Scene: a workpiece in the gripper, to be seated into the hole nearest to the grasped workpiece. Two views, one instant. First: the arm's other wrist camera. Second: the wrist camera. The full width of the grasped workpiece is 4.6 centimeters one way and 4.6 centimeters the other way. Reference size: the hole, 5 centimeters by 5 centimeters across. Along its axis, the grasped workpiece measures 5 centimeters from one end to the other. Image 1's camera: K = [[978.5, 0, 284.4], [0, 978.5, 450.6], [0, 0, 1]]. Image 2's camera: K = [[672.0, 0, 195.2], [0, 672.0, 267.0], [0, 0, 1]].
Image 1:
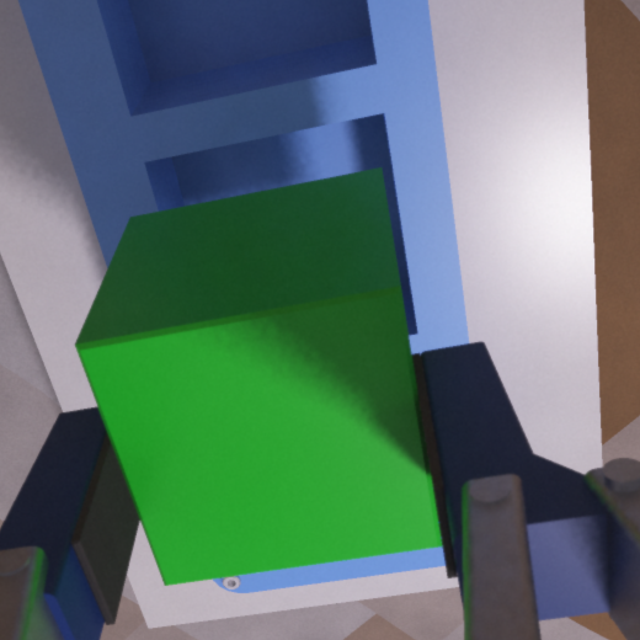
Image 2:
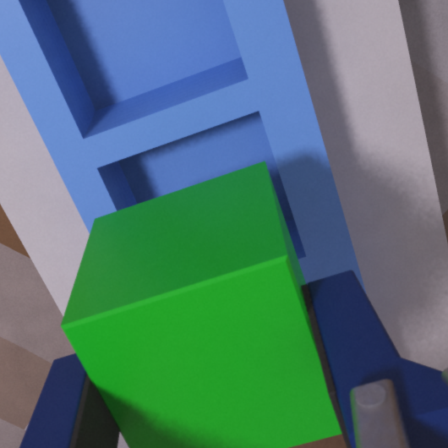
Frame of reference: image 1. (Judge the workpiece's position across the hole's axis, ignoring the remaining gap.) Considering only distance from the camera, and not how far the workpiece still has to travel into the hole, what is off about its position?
It is too close to the camera

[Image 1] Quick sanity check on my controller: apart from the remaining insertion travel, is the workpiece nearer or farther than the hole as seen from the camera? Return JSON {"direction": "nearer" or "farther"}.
{"direction": "nearer"}
